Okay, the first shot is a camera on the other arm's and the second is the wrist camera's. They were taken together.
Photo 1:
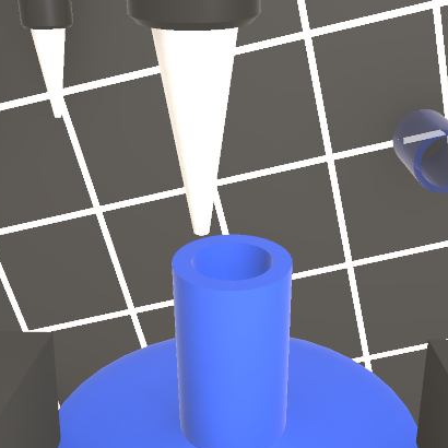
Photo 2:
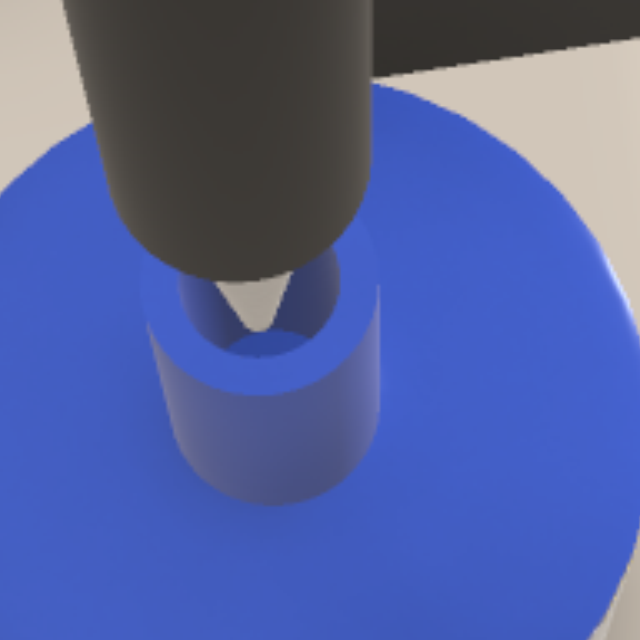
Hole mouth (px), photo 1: (232, 260)
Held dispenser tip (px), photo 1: (201, 232)
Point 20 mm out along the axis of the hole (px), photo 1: (231, 126)
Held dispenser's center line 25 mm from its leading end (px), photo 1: (195, 51)
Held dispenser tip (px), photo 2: (257, 316)
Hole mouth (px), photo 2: (259, 279)
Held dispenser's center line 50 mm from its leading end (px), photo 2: (220, 11)
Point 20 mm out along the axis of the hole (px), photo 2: (246, 176)
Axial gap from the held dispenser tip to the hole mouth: 4.4 mm
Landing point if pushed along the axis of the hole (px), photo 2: (260, 336)
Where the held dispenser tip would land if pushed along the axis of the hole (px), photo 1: (202, 259)
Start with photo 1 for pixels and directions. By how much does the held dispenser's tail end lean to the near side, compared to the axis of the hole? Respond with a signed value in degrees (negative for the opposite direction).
0
